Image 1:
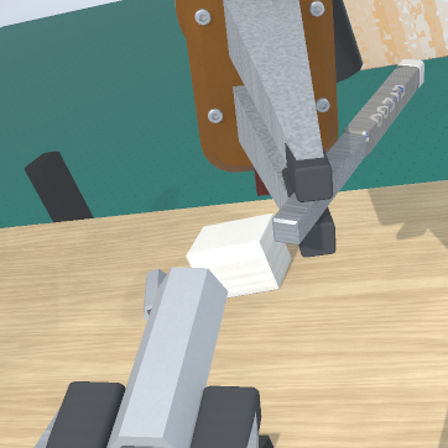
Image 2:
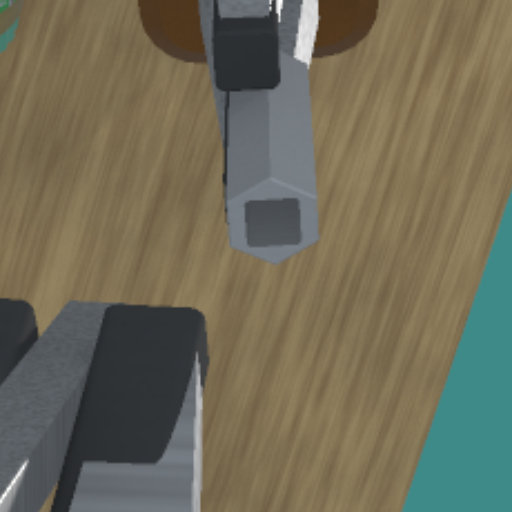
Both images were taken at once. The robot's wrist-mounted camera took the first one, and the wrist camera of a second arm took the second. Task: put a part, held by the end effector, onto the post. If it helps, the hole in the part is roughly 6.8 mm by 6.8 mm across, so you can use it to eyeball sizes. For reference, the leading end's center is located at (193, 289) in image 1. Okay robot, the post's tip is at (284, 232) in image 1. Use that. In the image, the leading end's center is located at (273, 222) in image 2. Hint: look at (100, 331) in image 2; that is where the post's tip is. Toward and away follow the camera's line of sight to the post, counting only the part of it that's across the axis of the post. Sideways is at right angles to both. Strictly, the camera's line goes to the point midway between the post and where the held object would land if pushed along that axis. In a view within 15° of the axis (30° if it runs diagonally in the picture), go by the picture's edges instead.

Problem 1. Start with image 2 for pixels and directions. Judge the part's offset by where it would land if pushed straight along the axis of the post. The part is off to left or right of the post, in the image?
Right
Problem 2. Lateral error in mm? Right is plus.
10.3 mm
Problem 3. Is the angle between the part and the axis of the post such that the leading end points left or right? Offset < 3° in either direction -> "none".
Right
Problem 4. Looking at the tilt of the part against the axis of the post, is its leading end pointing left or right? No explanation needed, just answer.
Right
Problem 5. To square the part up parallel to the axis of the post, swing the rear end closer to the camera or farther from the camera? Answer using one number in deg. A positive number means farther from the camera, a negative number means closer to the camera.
10
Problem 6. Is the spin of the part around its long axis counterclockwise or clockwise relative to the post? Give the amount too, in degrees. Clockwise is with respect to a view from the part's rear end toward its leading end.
Clockwise, 4°
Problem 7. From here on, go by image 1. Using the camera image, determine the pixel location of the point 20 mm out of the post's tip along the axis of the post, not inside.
(247, 279)
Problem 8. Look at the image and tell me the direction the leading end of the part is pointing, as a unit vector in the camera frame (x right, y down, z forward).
[-0.01, -0.64, 0.77]
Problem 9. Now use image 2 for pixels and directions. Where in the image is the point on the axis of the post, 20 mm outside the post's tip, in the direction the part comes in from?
(142, 270)
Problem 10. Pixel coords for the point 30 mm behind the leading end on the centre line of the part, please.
(270, 111)
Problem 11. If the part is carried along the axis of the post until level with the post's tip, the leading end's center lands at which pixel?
(219, 334)
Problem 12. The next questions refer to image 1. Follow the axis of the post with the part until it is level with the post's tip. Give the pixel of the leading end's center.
(281, 187)
